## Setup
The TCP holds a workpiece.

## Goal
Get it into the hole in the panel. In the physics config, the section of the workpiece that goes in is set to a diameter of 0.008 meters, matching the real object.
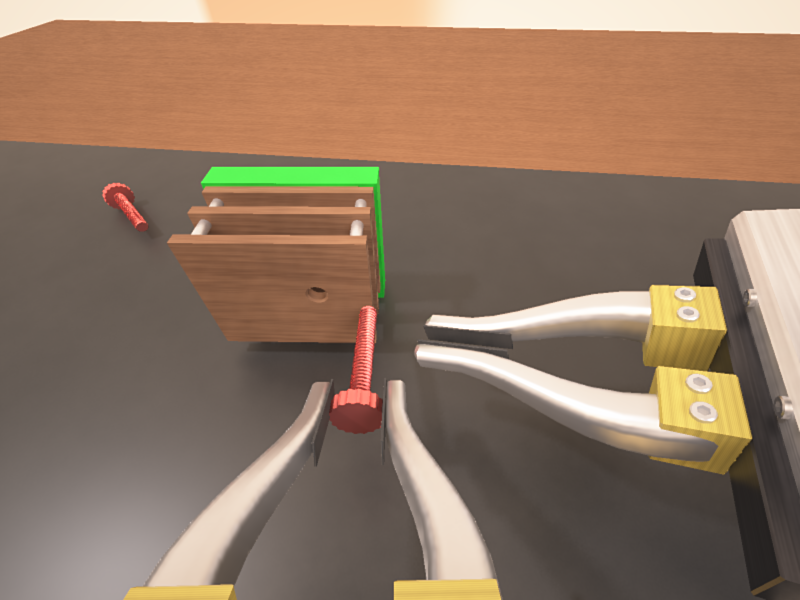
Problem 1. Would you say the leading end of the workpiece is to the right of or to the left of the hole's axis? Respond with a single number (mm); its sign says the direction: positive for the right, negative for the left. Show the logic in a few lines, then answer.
Tip at (368, 312), hole at (316, 294)
Gap along the axis ≈ 0.7 mm
Pushed straight in, it lands at (368, 311)
Its miss has a component of 53.6 px to the right
Scale that way ≈ 2.25 px/mm
Offset = 53.6 / 2.25 = 23.8 mm
Final answer: 23.8
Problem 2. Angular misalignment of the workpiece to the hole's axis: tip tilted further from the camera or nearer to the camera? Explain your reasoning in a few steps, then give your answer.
Tip at (368, 312)
50 mm back along its center line: (358, 405)
If it were straight, that would be at (357, 416)
The difference has a component of 9.5 px nearer to the camera
At about 1.22 px/mm, that's 9.5 / 1.22 = 7.8 mm
Its tail end leans asin(7.8 / 50) = 9° that way, so its tip points further from the camera
Final answer: further
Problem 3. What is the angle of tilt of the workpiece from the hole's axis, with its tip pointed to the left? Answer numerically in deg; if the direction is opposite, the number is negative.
-1
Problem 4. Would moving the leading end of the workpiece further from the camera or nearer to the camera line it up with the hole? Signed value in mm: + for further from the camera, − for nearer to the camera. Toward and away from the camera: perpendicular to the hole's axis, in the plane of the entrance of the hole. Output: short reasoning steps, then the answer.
Tip at (368, 312), hole at (316, 294)
Gap along the axis ≈ 0.7 mm
Pushed straight in, it lands at (368, 311)
Its miss has a component of 7.6 px further from the camera
Scale that way ≈ 1.43 px/mm
Offset = 7.6 / 1.43 = 5.3 mm
Final answer: -5.3
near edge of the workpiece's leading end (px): (370, 305)
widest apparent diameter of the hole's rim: 19 px
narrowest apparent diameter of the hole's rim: 12 px
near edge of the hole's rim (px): (317, 288)
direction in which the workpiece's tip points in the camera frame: [0.01, -0.64, 0.77]
